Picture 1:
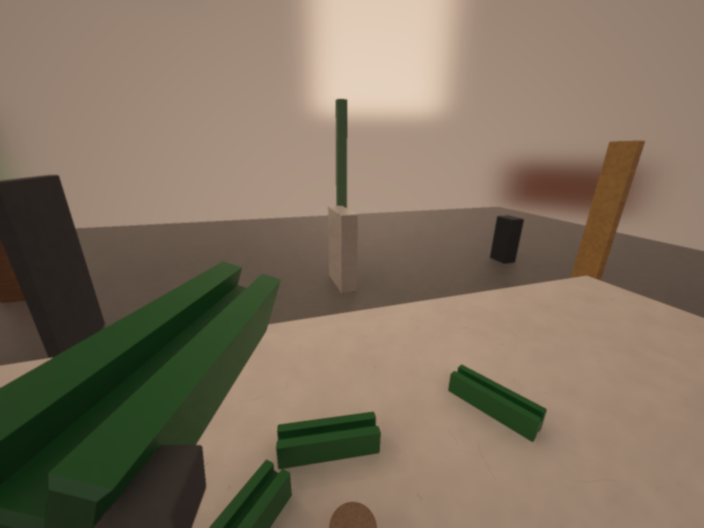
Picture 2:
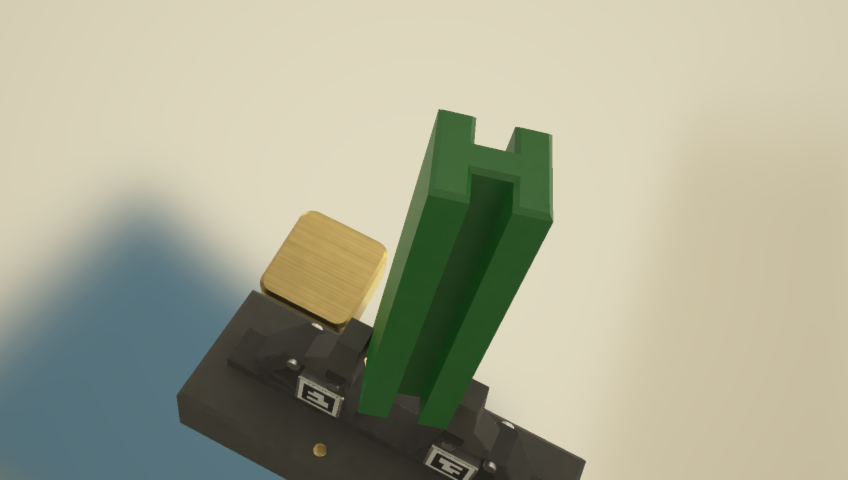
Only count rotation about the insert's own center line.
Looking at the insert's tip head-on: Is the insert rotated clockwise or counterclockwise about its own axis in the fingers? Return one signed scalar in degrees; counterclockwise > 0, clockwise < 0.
+18

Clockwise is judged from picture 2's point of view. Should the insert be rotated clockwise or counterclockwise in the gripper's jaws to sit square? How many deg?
clockwise, 18 degrees

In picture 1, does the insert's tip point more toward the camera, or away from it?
away

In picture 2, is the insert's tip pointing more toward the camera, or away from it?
toward

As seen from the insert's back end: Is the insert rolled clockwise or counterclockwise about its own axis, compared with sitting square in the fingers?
clockwise
